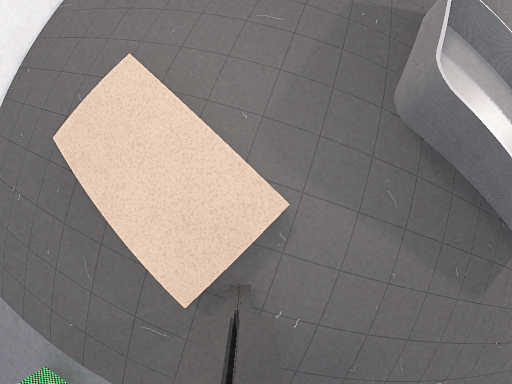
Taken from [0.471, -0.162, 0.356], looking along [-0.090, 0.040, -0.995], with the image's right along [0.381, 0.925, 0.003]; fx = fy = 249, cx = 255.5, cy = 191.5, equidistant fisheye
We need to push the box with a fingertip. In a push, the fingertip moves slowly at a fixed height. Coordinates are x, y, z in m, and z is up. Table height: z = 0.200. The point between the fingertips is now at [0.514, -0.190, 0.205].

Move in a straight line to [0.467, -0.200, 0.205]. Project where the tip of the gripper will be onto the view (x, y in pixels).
[196, 234]

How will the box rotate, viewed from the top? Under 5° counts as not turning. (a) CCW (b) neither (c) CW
b
